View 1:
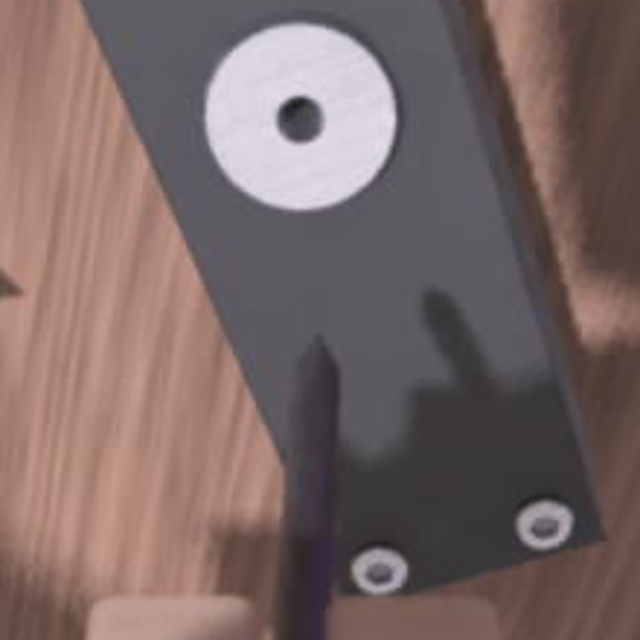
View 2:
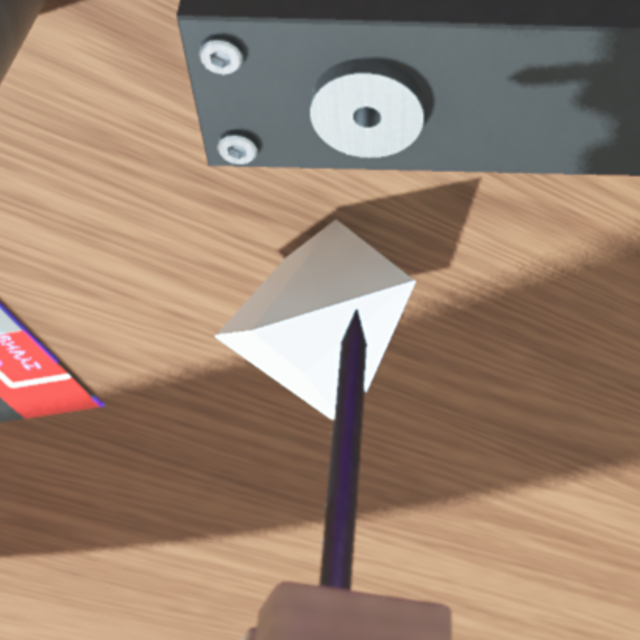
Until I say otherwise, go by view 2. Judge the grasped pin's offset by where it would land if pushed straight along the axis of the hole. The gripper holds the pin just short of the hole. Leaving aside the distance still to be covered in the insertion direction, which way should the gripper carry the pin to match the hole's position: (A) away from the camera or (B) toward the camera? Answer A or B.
A

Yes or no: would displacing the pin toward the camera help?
No

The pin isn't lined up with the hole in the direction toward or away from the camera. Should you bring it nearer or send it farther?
Farther
